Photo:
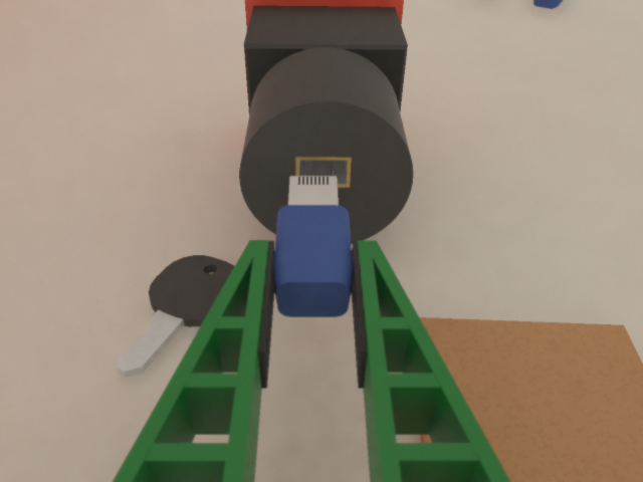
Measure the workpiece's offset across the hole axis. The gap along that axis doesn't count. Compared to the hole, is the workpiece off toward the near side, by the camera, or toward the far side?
Toward the far side, 0.9 mm.
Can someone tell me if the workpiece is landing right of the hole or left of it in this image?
It's landing left of it.
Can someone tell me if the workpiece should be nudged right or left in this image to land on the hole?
It should be nudged right.
